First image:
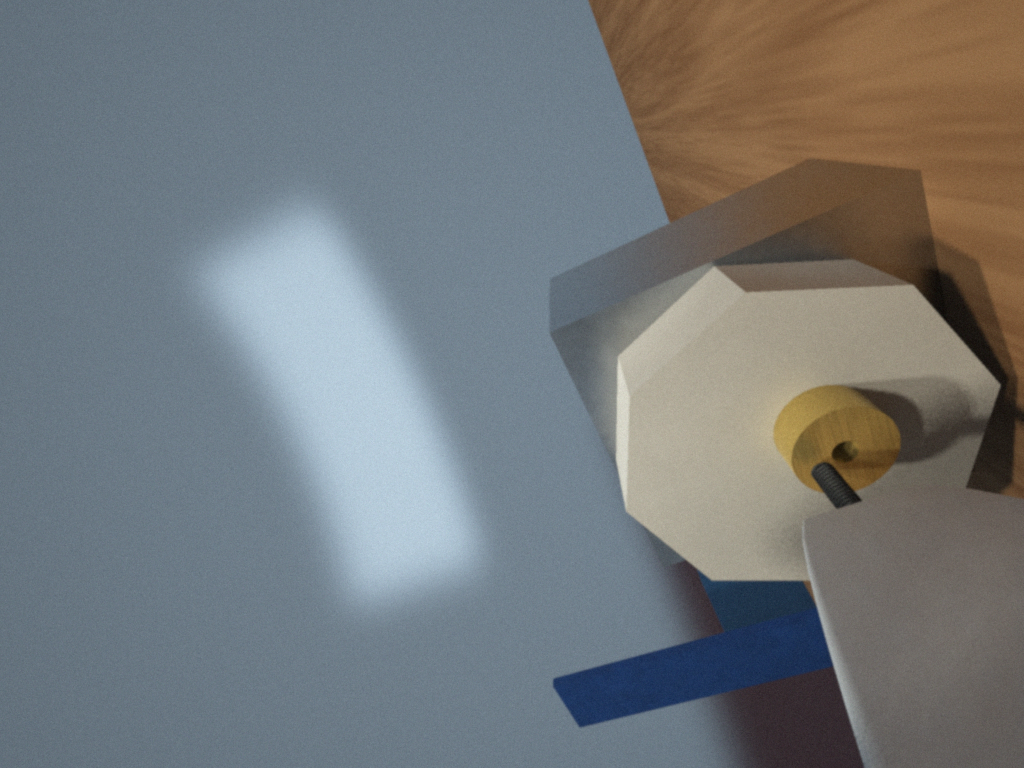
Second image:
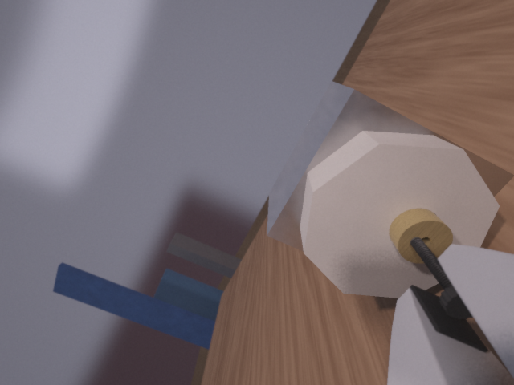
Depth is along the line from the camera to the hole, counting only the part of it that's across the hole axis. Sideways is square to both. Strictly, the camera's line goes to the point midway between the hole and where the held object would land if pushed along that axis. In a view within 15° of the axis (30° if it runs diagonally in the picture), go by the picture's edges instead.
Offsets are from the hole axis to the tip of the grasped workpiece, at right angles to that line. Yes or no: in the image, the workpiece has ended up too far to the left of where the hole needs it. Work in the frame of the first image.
Yes

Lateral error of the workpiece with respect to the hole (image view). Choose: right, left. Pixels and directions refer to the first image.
Left
